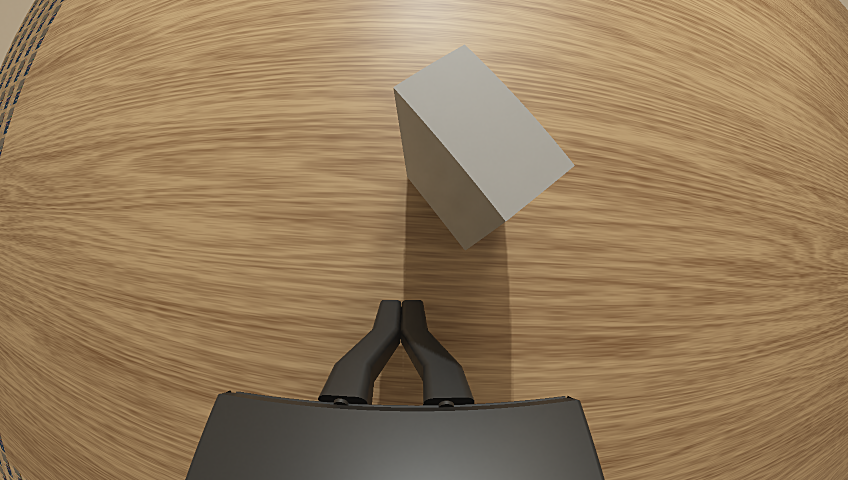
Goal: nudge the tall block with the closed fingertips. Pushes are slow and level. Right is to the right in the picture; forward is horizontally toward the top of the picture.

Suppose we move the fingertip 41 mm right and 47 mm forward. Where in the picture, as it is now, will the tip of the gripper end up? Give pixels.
[489, 210]

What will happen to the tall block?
It slides, and turns counterclockwise by about 45° (seen from above).
